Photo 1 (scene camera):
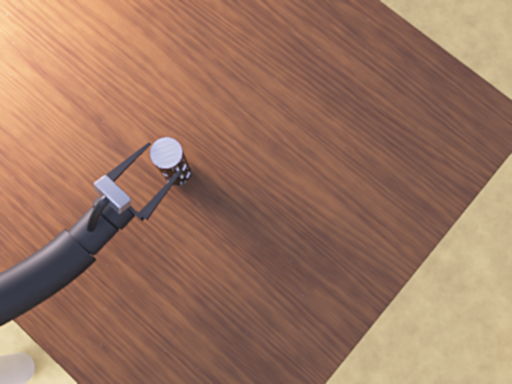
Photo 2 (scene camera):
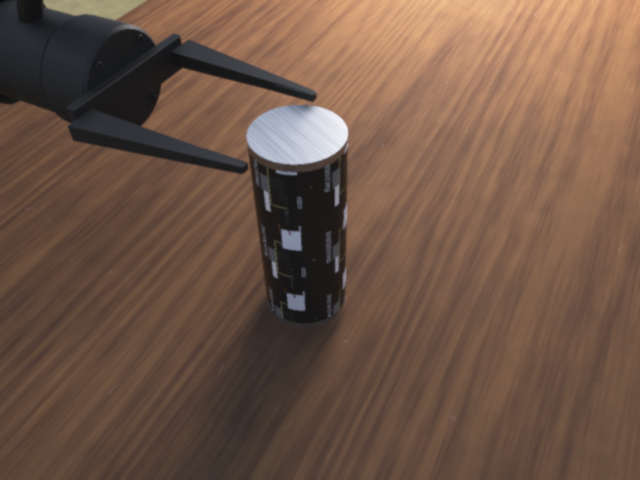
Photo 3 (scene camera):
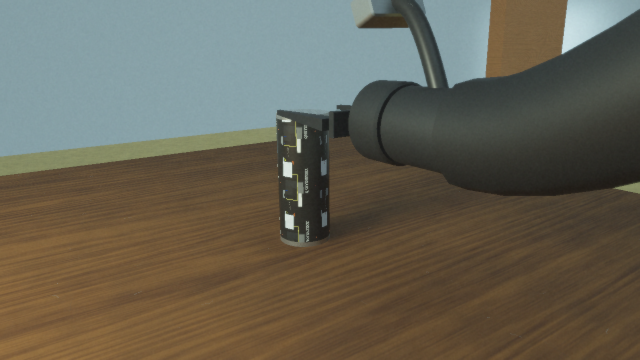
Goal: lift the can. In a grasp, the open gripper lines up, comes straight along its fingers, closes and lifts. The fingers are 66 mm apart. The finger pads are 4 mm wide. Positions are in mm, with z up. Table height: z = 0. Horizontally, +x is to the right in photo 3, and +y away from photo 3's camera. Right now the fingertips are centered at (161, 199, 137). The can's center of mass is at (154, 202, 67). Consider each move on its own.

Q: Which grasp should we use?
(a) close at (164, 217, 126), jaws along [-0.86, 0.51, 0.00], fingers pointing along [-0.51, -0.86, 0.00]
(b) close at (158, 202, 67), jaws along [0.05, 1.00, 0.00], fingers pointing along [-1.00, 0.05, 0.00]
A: (b)

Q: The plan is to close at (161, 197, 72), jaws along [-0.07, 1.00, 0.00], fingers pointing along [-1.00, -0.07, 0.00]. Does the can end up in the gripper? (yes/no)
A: yes

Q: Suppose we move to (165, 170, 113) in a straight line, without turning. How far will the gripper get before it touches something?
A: All the way

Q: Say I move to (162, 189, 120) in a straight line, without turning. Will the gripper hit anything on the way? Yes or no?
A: No

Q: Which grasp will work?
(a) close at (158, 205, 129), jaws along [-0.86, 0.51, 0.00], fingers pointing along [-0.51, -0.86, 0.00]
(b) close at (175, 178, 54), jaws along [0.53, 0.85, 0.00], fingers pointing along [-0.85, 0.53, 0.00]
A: (a)

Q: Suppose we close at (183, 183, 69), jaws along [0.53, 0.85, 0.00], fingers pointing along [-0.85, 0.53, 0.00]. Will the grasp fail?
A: Yes.

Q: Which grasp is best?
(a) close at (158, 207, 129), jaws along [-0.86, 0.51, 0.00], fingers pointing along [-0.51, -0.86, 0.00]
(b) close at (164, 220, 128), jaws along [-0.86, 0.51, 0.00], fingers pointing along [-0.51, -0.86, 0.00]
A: (a)

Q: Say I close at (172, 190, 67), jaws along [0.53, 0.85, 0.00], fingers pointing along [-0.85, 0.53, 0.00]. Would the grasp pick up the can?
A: No

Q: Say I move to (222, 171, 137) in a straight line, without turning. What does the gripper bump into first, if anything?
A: Nothing

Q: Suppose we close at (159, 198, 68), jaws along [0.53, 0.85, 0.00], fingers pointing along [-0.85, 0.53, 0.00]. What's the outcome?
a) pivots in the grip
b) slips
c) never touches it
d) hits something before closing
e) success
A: e

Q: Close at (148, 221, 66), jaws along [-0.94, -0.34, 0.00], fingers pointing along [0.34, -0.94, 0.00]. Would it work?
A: No.

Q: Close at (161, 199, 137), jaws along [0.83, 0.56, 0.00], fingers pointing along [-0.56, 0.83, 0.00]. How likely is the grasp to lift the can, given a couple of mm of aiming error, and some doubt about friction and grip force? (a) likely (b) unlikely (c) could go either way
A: c
